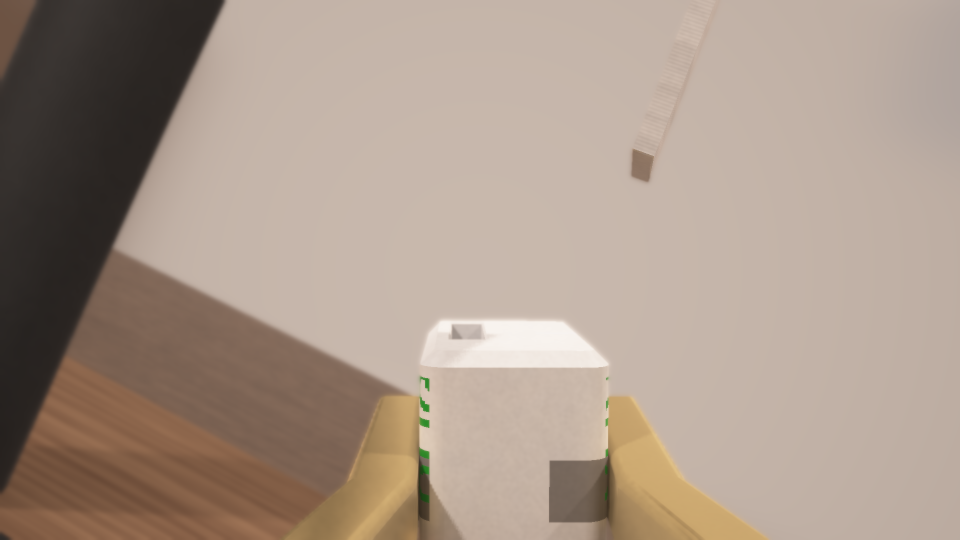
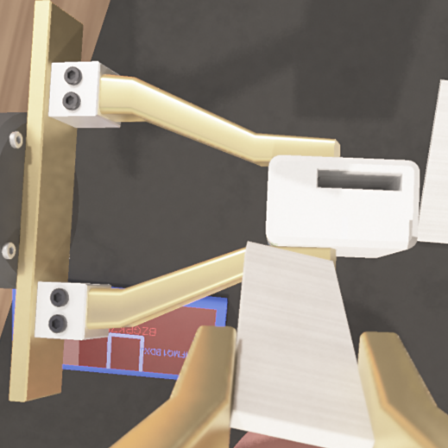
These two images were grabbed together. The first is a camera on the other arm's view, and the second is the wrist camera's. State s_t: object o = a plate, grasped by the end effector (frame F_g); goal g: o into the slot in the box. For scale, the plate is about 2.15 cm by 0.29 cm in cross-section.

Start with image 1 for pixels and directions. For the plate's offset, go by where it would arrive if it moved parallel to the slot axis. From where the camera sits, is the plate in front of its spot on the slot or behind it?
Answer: in front

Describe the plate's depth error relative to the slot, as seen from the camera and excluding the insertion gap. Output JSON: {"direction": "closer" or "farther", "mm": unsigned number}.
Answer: {"direction": "closer", "mm": 16.8}

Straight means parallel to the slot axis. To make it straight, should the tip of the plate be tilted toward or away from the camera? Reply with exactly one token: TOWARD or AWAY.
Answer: AWAY

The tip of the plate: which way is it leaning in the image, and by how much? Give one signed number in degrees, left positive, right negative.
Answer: 21.0°

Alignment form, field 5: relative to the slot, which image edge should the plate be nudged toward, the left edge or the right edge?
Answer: Left edge
